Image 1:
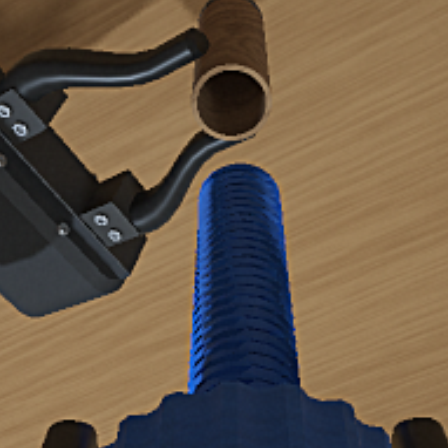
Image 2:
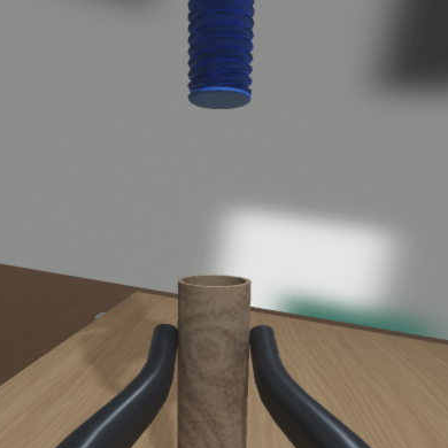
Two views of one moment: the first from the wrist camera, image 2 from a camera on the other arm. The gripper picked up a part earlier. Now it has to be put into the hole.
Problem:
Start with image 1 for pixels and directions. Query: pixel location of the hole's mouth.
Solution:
[231, 103]

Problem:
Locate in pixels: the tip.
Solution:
[239, 198]

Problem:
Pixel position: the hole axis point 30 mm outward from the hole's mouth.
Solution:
[232, 150]

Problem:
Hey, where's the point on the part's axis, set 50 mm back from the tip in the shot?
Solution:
[242, 330]

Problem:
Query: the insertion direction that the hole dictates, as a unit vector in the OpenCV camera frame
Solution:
[0.01, -0.61, 0.79]

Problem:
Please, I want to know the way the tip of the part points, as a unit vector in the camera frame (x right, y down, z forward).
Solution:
[0.01, -0.61, 0.79]

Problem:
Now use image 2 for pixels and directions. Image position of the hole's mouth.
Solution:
[214, 280]

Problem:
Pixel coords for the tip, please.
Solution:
[219, 101]

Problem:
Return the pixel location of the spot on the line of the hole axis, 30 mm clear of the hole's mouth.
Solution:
[215, 185]

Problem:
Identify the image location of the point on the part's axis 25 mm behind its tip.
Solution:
[221, 12]

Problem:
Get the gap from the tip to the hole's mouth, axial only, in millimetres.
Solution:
55.4 mm

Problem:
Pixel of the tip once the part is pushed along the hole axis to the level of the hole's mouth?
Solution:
[216, 279]

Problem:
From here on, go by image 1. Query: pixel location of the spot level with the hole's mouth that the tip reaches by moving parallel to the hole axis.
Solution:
[237, 103]
